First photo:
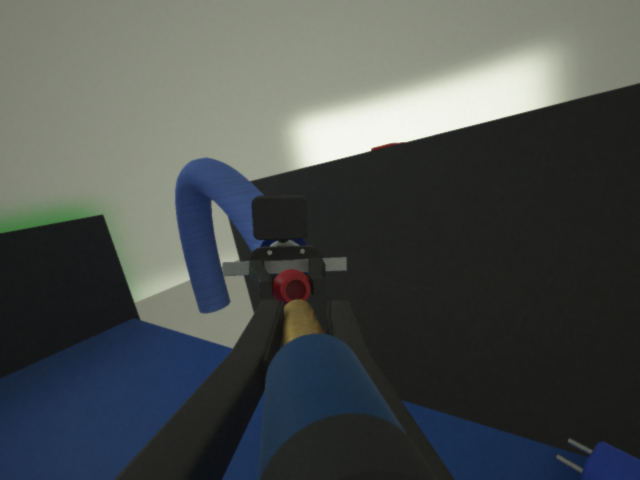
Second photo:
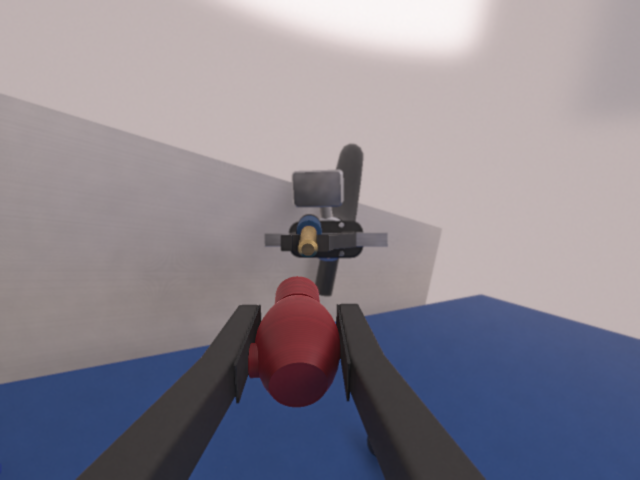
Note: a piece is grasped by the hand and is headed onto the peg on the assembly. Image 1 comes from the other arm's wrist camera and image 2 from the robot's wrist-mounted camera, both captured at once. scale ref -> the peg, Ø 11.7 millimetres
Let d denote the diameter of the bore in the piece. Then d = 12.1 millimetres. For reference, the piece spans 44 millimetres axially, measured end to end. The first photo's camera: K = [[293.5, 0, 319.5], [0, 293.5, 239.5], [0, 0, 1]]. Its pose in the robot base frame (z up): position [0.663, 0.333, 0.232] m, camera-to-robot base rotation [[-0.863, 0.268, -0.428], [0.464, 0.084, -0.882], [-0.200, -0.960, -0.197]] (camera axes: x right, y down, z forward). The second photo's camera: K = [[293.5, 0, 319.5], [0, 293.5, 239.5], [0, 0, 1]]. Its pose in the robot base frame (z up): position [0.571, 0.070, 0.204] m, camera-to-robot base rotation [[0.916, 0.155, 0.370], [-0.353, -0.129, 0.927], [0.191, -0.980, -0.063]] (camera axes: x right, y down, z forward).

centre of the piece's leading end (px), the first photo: [296, 290]
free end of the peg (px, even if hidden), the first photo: [297, 313]
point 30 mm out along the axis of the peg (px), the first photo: [293, 296]
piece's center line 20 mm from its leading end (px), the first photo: [292, 288]
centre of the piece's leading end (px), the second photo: [297, 294]
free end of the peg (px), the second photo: [307, 249]
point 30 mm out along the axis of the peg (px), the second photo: [306, 264]
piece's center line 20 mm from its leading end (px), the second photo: [297, 326]
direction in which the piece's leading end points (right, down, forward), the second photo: [-0.08, -0.35, 0.93]
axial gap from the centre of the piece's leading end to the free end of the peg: 0.0612 m
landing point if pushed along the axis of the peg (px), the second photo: [302, 254]
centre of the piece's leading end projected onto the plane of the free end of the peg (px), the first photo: [306, 320]

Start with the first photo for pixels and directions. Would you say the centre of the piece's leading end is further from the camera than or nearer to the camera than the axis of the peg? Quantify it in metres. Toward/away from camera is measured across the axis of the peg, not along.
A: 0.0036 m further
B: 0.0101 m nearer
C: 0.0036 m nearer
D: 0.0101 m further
A

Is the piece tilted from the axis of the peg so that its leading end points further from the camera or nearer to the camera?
nearer

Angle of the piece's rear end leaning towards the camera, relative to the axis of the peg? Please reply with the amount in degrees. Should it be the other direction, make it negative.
-7.2

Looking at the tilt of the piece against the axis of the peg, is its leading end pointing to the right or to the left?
right

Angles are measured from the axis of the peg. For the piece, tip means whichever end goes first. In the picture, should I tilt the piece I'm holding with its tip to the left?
Yes

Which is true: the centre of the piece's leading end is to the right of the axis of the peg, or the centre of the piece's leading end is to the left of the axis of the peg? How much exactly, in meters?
0.0024 m right

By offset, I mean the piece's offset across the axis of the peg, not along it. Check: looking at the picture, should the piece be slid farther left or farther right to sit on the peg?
Farther left

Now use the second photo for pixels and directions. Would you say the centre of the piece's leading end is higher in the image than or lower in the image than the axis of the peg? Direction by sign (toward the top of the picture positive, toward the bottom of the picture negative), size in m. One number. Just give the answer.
-0.0028

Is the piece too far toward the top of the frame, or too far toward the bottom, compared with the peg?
Too far toward the bottom
